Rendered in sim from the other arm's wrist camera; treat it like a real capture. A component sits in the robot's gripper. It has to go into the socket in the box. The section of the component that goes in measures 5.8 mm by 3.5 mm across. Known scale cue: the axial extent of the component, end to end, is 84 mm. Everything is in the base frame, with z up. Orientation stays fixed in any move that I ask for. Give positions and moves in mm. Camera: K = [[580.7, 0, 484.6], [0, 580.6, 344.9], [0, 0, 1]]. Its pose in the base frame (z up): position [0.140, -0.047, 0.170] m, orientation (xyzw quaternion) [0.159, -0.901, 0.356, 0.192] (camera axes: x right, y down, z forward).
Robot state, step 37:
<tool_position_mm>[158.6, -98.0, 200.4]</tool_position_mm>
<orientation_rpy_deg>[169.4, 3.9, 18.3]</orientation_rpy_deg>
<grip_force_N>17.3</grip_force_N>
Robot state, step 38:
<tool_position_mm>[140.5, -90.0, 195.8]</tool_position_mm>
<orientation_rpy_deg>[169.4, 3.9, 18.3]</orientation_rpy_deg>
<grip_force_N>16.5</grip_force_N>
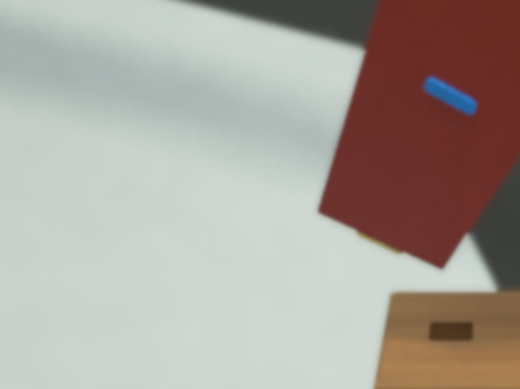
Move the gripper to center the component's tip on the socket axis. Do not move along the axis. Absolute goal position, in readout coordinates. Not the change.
[134.4, -93.6, 199.0]
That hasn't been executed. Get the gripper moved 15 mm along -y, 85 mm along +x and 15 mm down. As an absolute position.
[225.5, -105.0, 180.8]
